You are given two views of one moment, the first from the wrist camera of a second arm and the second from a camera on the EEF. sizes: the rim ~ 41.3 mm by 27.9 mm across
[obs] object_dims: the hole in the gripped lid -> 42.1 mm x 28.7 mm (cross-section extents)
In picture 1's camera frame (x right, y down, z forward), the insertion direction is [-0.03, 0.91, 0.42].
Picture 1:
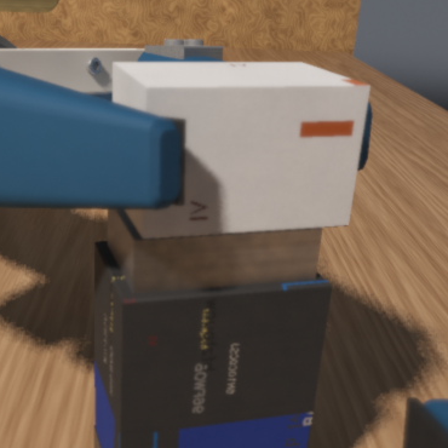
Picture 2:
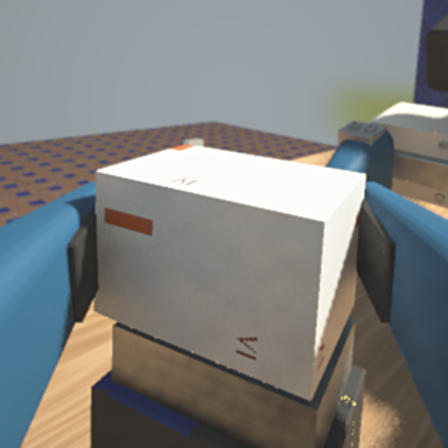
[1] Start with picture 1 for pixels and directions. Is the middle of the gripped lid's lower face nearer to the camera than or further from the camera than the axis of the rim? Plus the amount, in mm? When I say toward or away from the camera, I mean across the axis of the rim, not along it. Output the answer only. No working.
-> 0.1 mm nearer
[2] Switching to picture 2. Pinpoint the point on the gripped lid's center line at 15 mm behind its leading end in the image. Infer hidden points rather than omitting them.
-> [233, 240]
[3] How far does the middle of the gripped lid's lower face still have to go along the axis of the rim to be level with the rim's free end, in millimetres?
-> 1.3 mm
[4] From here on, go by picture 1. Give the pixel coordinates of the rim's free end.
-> [210, 212]
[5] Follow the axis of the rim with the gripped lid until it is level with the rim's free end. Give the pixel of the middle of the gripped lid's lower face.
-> [223, 213]
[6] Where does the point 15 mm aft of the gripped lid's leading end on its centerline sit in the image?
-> [228, 141]
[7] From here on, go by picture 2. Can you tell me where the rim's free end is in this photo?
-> [238, 321]
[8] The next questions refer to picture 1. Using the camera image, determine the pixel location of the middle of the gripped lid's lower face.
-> [223, 207]
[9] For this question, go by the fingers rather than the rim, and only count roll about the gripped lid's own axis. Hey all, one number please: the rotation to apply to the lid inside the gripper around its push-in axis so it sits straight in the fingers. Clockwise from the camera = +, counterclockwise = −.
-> -27°
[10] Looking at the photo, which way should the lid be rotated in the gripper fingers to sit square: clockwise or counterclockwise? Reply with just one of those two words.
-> counterclockwise
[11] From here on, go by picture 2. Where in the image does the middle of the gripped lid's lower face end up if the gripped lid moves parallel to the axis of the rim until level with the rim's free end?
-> [229, 315]
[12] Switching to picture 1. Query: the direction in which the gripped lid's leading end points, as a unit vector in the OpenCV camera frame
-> [-0.03, 0.91, 0.42]
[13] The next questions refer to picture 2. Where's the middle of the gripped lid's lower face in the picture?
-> [229, 309]
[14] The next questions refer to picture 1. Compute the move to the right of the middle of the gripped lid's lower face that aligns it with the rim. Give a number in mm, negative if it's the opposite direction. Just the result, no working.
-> -2.9
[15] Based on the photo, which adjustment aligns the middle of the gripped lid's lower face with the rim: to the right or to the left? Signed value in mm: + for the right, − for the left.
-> -2.9
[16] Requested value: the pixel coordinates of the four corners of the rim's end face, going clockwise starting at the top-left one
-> [107, 197], [271, 189], [322, 228], [134, 240]
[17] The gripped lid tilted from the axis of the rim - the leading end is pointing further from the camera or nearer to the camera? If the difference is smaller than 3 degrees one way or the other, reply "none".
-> none
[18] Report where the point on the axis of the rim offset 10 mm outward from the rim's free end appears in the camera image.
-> [213, 168]
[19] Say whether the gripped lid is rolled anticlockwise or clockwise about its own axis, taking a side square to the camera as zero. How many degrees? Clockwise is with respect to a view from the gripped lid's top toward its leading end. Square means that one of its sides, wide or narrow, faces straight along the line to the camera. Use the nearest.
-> 21 degrees anticlockwise
